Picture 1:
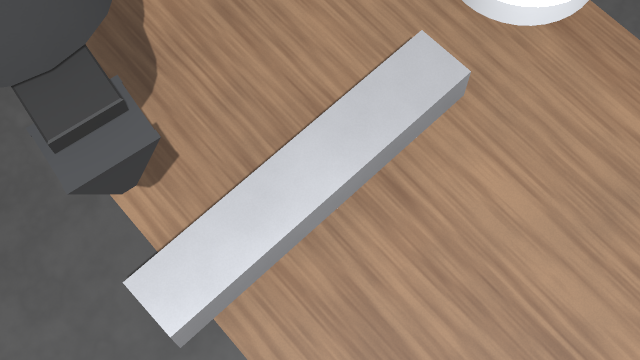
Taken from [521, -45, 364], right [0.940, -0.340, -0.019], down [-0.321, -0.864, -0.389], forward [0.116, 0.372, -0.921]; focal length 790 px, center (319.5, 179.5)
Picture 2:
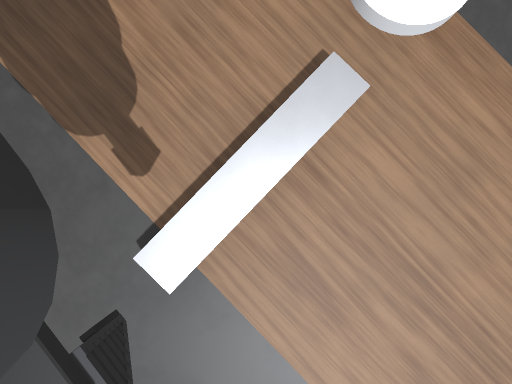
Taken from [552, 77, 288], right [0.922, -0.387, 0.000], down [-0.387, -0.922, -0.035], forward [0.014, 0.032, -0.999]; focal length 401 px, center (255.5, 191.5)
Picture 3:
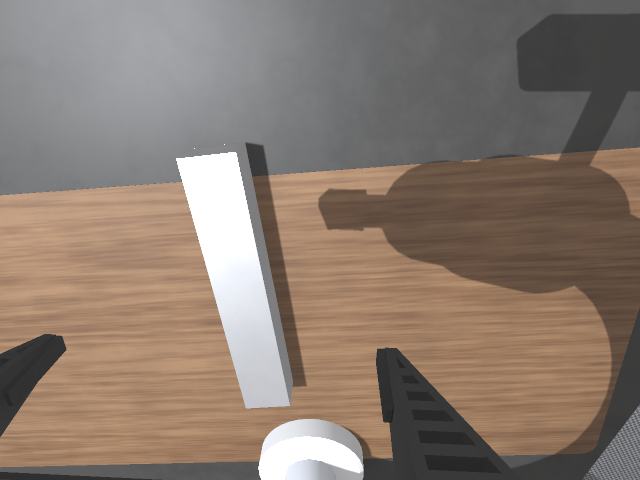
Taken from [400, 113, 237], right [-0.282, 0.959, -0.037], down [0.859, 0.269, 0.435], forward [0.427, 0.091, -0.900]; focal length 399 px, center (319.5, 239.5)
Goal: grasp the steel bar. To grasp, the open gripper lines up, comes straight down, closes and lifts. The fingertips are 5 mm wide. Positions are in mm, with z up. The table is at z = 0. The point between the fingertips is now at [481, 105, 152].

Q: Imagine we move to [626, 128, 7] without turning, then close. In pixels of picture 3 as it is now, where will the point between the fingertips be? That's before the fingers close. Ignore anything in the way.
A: [266, 367]

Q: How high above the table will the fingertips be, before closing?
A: 7 mm

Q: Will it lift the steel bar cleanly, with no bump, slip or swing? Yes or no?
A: No

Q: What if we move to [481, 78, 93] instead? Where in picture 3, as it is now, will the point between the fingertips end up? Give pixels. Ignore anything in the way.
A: [191, 233]

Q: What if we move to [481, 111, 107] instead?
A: [265, 272]

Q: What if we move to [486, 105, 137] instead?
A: [228, 328]

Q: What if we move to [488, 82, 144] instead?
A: [146, 328]

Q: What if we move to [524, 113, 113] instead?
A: [246, 366]

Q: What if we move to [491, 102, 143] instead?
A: [212, 350]

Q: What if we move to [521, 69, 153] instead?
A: [83, 416]

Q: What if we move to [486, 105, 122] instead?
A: [239, 301]
